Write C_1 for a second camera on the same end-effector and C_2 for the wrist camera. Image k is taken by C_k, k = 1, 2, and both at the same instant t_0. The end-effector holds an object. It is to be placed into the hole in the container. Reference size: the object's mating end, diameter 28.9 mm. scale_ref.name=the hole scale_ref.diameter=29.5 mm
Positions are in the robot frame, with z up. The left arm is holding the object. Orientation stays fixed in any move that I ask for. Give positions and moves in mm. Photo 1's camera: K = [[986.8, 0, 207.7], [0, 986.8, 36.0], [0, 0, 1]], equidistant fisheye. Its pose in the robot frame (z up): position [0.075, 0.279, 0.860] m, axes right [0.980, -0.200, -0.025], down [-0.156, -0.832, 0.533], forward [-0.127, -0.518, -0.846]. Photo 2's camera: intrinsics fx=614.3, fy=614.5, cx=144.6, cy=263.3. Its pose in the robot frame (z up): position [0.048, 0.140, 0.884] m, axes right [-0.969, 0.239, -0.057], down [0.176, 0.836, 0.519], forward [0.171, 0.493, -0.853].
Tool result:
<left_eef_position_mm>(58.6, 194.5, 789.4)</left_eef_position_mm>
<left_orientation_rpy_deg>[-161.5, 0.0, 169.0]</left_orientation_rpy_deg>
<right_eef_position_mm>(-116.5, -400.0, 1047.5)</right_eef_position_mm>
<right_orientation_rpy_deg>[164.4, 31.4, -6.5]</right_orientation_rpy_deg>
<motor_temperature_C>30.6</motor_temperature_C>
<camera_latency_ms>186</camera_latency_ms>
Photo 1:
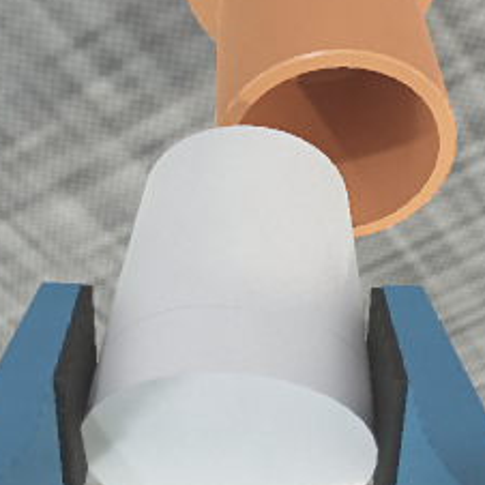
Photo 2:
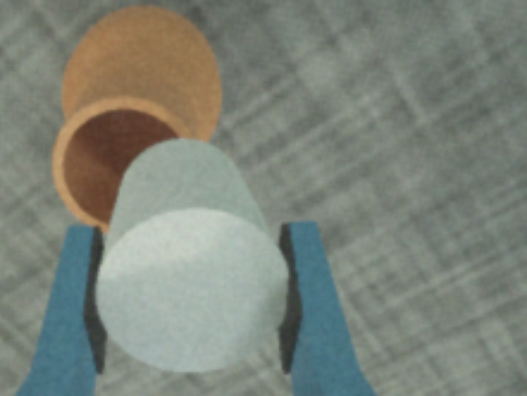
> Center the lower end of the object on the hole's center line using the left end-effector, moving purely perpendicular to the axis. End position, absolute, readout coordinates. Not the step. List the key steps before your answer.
Now at (58.6, 194.5, 789.4)
Move by (12.3, -3.8, 0.0)
x: 58.6 + 12.3 = 70.9
y: 194.5 - 3.8 = 190.7
z: 789.4 + 0.0 = 789.4
So: (70.9, 190.7, 789.4)
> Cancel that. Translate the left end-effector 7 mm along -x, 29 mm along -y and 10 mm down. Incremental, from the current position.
(-7.0, -29.0, -10.0)
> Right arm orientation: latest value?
[164.4, 31.4, -6.5]
